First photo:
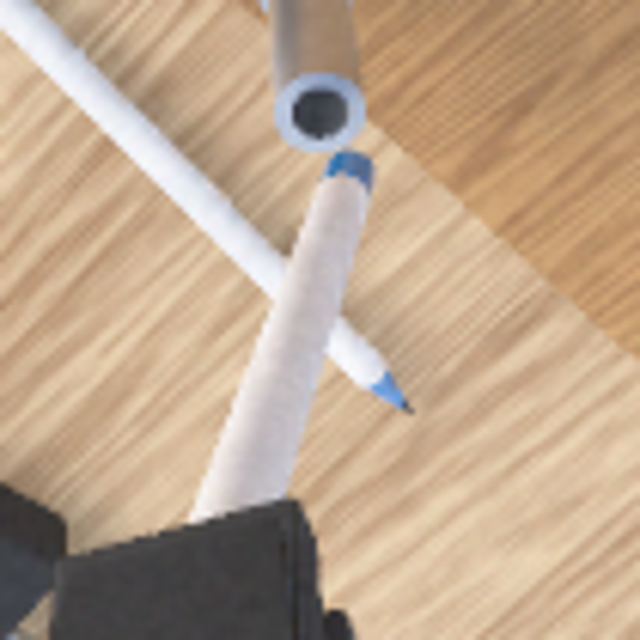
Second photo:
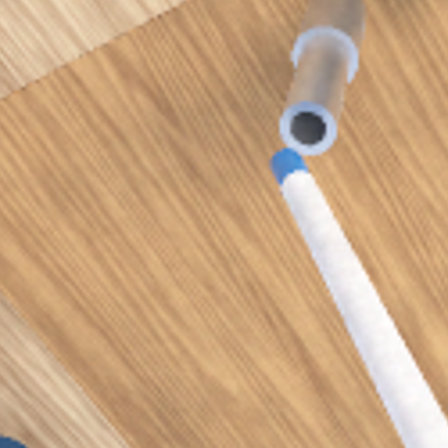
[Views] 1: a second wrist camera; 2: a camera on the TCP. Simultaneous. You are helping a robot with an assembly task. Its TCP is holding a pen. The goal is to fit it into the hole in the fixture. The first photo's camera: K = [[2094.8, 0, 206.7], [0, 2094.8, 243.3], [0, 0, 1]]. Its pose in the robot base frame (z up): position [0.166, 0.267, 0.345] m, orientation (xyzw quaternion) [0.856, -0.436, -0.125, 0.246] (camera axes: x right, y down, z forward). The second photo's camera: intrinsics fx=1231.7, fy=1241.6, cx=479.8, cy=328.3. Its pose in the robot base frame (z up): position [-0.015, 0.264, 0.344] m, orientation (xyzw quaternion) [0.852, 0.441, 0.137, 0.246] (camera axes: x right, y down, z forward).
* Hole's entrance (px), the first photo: (320, 113)
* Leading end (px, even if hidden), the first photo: (350, 173)
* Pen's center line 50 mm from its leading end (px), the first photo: (315, 279)
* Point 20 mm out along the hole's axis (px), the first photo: (327, 184)
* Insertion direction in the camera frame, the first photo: [0.00, -0.53, 0.85]
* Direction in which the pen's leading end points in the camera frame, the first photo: [0.15, -0.28, 0.95]
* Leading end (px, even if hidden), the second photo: (285, 162)
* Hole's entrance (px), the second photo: (308, 128)
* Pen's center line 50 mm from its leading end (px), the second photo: (334, 257)
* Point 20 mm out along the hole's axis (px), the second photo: (298, 166)
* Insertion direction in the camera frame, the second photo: [-0.02, -0.54, 0.84]
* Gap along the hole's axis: 12.2 mm
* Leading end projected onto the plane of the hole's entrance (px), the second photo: (292, 139)
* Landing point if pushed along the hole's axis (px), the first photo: (345, 130)
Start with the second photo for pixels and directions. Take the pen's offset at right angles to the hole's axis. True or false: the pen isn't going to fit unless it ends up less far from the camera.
True
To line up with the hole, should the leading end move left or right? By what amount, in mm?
Right, 2.9 mm
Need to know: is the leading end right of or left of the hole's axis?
Left
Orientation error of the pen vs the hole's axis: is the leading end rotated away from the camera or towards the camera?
Away
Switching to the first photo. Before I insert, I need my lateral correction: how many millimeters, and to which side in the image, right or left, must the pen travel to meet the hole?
3.4 mm, left
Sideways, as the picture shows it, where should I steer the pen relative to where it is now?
Further left
